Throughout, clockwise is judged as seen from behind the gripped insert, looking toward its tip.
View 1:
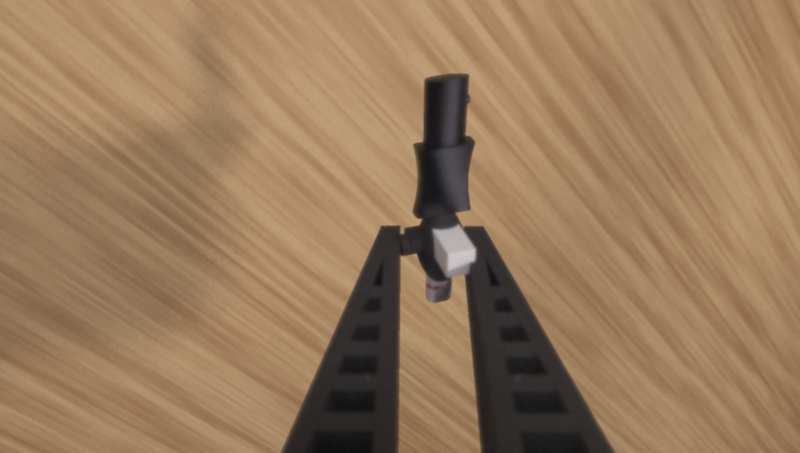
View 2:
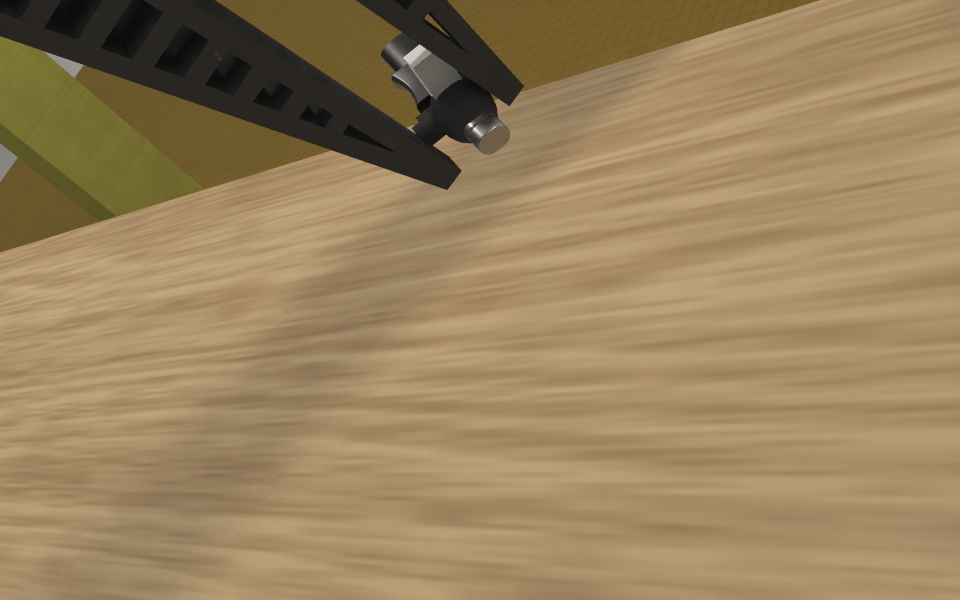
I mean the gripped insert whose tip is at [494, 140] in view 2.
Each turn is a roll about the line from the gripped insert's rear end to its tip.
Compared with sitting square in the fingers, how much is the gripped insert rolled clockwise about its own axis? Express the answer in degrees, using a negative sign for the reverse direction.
-17.6
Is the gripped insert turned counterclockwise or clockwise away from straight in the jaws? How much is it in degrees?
counterclockwise, 17.6°
